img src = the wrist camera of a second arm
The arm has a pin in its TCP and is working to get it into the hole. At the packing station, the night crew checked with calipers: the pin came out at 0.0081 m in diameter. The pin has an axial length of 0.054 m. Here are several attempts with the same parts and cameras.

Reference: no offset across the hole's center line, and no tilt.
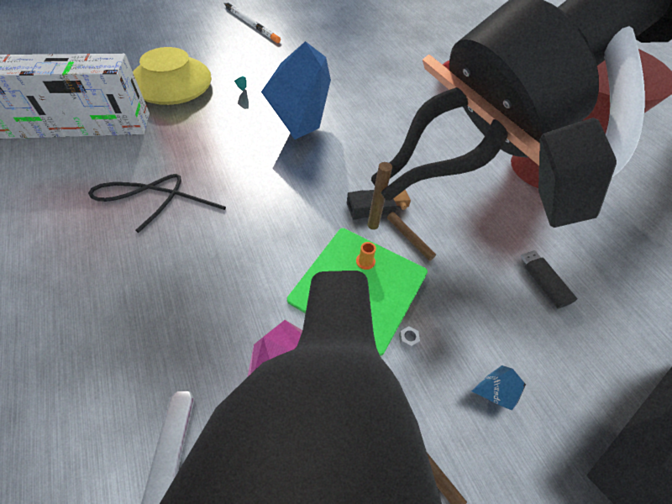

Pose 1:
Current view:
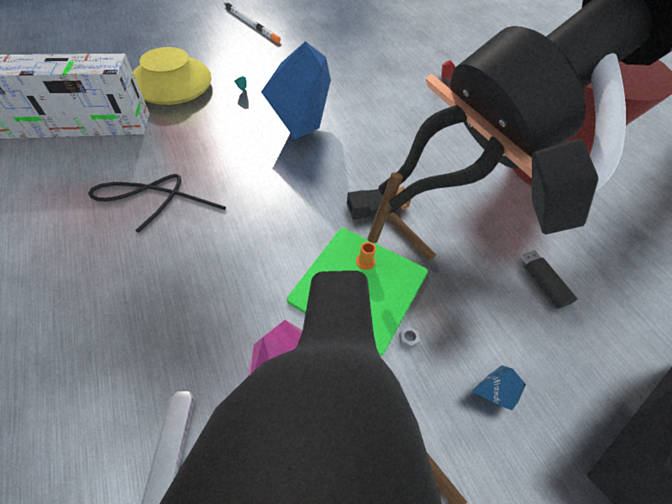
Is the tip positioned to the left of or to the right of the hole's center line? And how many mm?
Right, 1.7 mm

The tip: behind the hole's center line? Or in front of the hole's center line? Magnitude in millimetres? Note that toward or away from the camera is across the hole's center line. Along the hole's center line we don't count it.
Behind, 0.5 mm

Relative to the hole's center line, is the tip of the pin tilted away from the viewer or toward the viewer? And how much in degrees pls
Toward, 18 deg

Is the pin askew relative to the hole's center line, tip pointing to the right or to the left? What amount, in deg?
Left, 7 deg

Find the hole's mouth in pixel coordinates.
[368, 247]

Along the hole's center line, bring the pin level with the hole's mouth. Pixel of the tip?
[370, 247]

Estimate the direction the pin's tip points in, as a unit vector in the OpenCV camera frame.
[-0.23, 0.75, 0.62]

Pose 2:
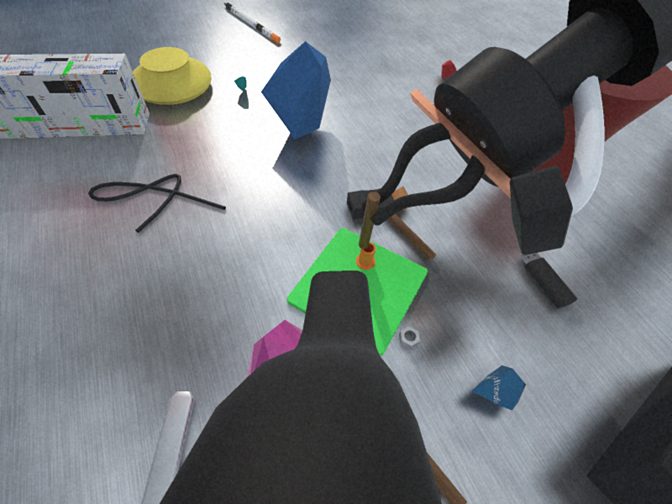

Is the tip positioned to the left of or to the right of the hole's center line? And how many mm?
Left, 4.1 mm

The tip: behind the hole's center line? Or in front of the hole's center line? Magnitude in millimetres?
Behind, 1.1 mm

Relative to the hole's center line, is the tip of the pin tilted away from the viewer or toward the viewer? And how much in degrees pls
Away, 1 deg

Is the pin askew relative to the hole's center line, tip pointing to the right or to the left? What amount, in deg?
Left, 1 deg

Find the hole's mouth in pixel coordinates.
[368, 247]

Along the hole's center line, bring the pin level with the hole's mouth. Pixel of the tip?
[363, 245]

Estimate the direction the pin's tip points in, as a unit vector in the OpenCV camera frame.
[-0.06, 0.55, 0.83]

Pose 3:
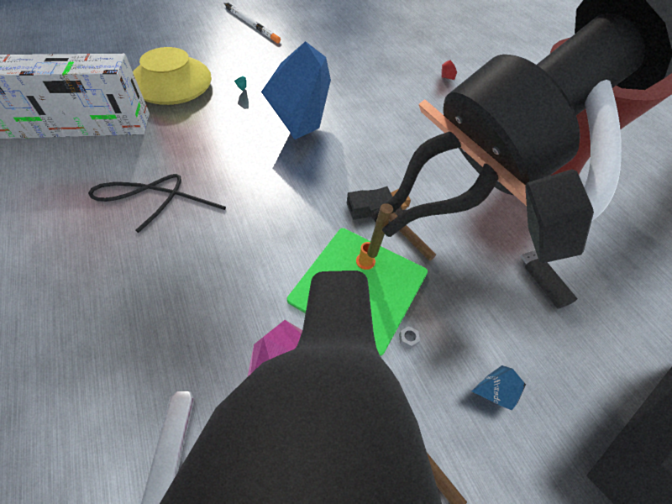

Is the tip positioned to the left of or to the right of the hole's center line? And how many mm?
Right, 3.9 mm

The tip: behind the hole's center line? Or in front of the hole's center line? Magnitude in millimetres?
In front, 4.9 mm

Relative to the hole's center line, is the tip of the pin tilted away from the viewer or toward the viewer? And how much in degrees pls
Away, 3 deg

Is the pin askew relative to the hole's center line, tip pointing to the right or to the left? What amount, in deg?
Left, 3 deg

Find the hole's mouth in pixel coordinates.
[368, 247]

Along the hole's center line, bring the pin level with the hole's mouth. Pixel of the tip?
[372, 254]

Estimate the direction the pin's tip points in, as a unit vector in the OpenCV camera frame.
[-0.08, 0.52, 0.85]

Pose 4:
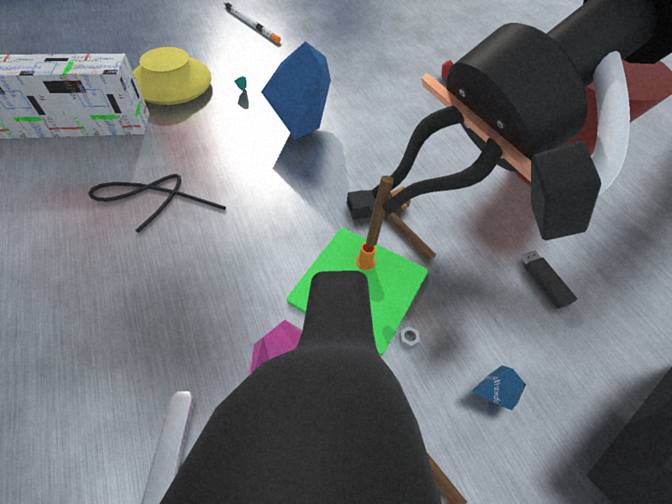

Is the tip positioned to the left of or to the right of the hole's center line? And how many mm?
Right, 1.3 mm

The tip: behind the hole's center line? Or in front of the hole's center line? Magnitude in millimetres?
In front, 5.3 mm

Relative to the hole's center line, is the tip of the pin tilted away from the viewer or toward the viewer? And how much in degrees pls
Toward, 11 deg

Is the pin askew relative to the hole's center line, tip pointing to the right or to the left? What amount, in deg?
Left, 2 deg

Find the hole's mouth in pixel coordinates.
[368, 247]

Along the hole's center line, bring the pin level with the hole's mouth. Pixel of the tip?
[368, 253]

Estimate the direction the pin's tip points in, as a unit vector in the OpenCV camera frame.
[-0.11, 0.70, 0.70]

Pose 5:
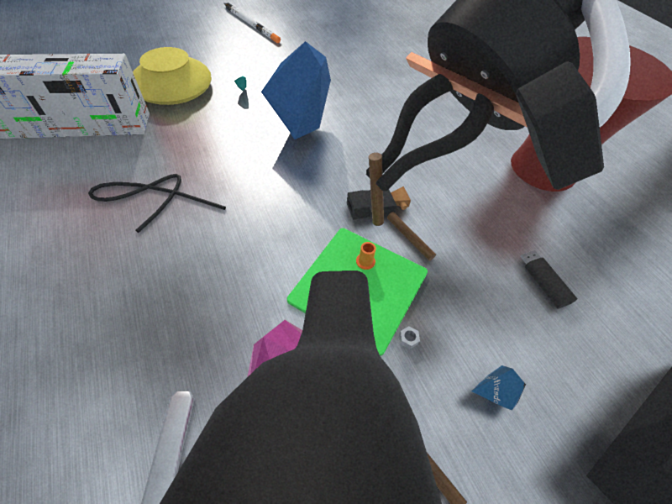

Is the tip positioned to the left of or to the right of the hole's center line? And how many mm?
Right, 3.0 mm

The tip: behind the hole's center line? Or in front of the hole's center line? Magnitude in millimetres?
Behind, 2.6 mm

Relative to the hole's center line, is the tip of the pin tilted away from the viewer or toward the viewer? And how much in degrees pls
Toward, 4 deg

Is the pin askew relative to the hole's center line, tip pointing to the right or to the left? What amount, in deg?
Right, 11 deg

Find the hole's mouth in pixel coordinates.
[368, 247]

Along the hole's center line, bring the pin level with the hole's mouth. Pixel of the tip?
[372, 246]

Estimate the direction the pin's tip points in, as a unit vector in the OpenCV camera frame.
[0.12, 0.66, 0.74]

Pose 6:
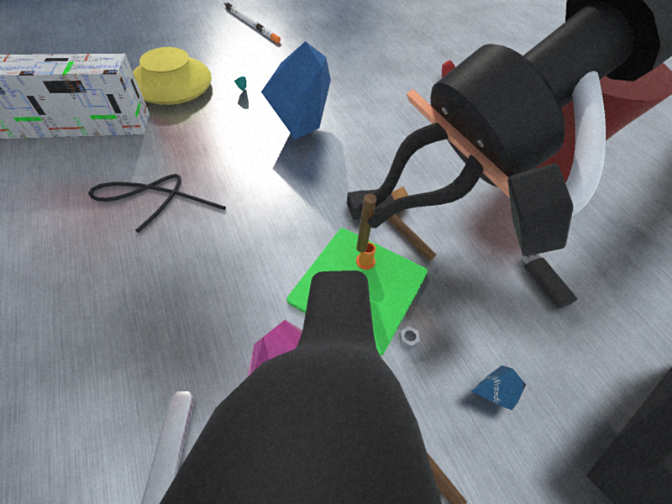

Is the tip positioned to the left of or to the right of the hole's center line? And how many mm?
Left, 5.1 mm

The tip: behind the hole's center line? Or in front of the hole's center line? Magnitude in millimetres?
In front, 4.3 mm

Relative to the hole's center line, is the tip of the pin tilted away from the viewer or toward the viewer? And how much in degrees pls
Away, 1 deg

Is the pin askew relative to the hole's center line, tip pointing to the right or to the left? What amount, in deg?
0 deg

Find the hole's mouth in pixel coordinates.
[368, 247]

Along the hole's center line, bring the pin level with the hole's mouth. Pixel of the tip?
[361, 251]

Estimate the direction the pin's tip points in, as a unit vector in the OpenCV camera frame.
[-0.04, 0.56, 0.83]

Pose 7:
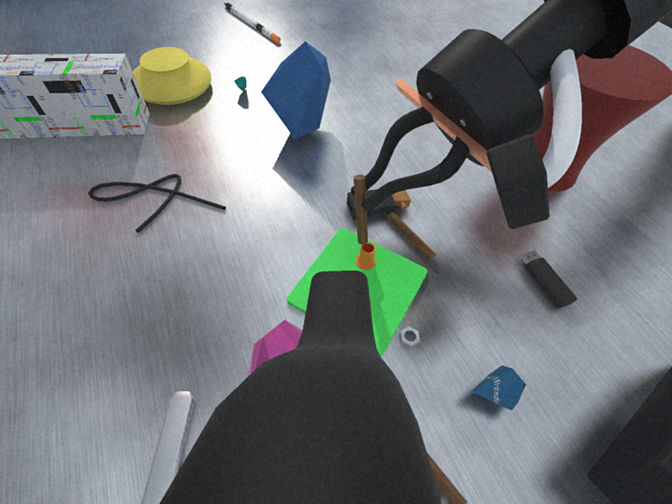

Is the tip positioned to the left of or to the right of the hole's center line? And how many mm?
Left, 5.1 mm

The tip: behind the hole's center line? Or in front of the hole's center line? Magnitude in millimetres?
Behind, 3.5 mm

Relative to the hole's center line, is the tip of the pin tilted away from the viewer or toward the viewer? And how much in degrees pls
Toward, 15 deg

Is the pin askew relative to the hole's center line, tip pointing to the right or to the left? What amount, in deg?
Right, 11 deg

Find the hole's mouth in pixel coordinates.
[368, 247]

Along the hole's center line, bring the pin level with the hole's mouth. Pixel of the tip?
[362, 243]

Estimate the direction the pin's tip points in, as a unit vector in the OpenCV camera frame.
[0.09, 0.78, 0.62]
